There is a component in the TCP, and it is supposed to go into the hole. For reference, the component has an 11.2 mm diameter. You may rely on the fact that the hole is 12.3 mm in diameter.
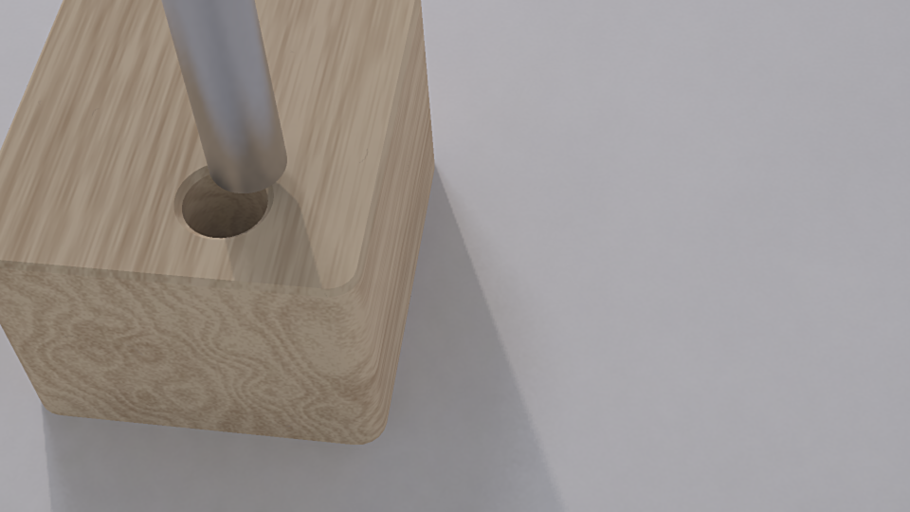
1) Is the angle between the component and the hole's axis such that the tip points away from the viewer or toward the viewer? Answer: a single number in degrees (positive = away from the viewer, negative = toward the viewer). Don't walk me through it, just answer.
0.0
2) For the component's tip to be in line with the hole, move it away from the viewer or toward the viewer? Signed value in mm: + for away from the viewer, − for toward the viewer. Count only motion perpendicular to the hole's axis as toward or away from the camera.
-2.7
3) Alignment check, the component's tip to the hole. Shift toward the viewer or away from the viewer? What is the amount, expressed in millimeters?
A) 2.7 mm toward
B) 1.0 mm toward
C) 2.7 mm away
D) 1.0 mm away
A
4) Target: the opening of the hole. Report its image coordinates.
(223, 199)
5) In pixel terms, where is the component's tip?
(249, 169)
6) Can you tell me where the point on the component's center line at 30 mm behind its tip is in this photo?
(212, 16)
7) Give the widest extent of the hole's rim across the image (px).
87 px
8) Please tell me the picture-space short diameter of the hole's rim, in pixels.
66 px
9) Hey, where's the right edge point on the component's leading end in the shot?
(278, 162)
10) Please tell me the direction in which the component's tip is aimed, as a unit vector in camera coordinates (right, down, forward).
[0.04, 0.59, 0.80]
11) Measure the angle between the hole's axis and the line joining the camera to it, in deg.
40.1 degrees
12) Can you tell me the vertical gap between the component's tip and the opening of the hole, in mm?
2.0 mm
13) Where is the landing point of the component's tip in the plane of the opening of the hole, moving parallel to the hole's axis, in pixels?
(251, 177)
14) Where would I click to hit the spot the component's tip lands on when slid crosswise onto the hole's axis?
(221, 190)
